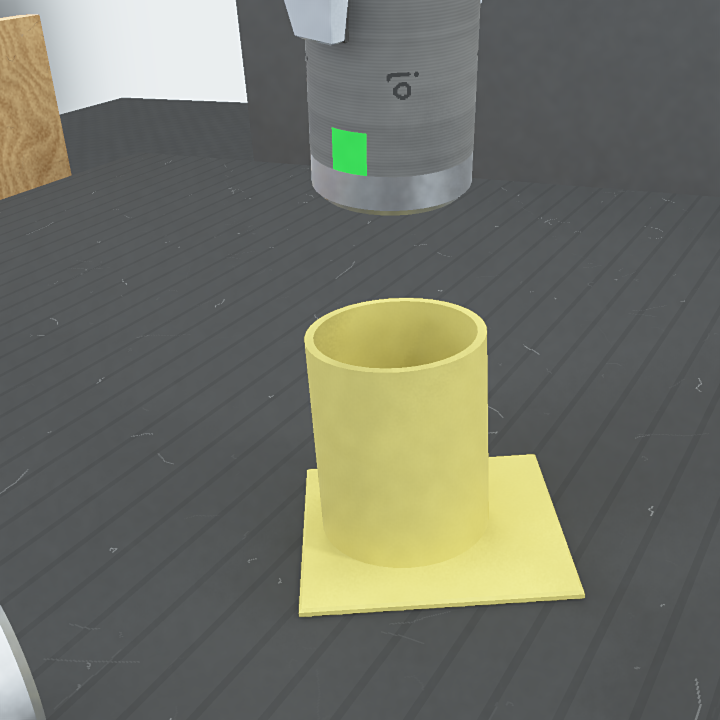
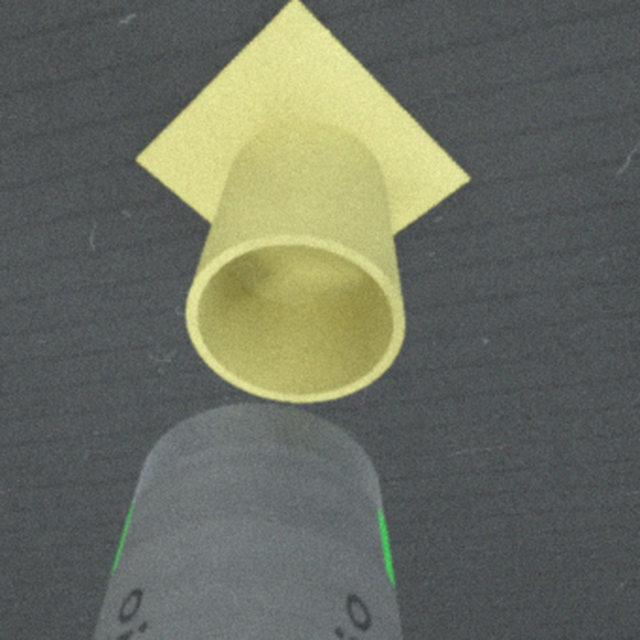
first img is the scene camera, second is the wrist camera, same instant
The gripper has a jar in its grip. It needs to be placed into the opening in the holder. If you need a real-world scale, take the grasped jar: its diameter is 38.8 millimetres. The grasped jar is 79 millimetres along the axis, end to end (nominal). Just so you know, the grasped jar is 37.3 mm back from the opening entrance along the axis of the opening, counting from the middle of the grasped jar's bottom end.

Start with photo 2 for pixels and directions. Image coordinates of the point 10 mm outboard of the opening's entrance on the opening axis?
[290, 359]
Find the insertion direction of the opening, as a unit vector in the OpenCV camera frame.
[0.09, -0.49, 0.87]
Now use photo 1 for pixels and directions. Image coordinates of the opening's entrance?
[395, 332]
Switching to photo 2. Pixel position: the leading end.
[260, 487]
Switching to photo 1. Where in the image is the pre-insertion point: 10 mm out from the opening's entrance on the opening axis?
[393, 296]
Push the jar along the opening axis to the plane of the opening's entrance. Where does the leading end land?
[399, 326]
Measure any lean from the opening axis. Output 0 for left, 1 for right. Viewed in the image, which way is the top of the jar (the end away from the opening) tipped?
1
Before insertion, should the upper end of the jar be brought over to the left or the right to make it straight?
left
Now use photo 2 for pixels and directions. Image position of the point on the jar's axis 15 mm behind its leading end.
[254, 575]
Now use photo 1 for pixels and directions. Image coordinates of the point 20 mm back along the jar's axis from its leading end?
[391, 105]
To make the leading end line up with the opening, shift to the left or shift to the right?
left
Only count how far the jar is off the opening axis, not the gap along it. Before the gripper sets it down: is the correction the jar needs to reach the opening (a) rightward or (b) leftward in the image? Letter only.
b
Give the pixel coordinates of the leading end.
[391, 186]
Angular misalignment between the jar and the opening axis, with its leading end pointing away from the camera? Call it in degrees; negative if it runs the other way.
7
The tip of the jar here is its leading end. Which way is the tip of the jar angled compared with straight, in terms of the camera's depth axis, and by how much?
Away from the camera, 7°
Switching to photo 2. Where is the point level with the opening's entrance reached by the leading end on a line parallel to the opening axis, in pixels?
[278, 330]
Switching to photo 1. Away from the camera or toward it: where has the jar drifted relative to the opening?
Away from it
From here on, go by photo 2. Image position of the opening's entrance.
[293, 325]
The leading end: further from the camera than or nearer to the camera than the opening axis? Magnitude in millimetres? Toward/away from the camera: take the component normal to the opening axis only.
2 mm further
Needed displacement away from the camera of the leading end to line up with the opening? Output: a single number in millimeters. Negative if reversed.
-2
